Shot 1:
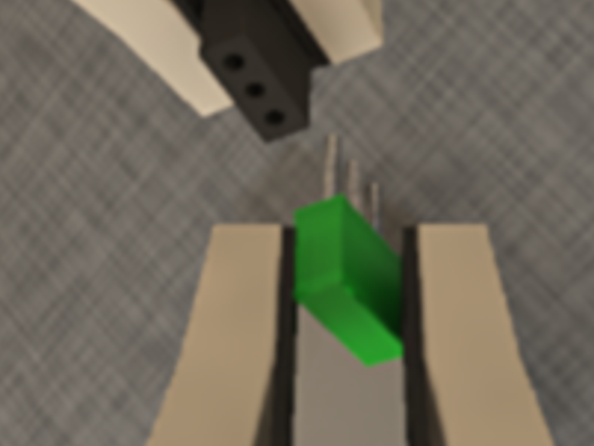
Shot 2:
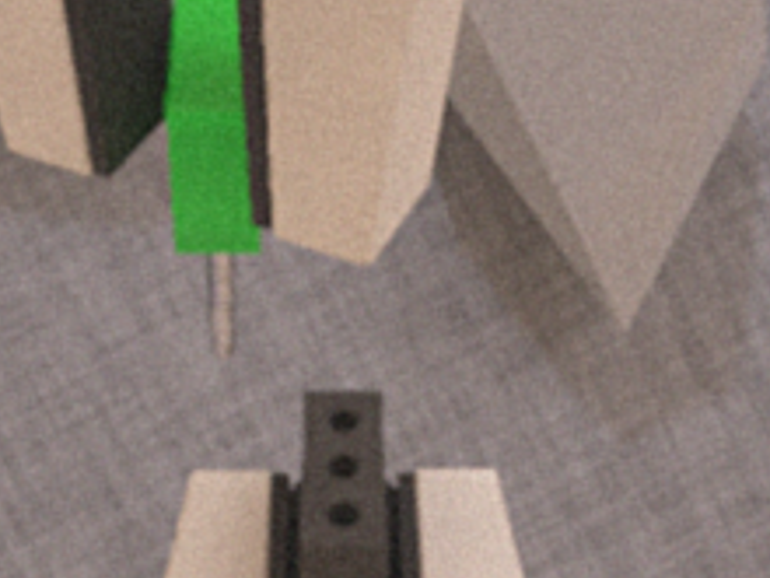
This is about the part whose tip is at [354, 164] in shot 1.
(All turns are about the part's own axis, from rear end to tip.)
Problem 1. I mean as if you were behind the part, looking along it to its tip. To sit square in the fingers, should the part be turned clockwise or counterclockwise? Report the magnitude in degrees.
clockwise, 29 deg
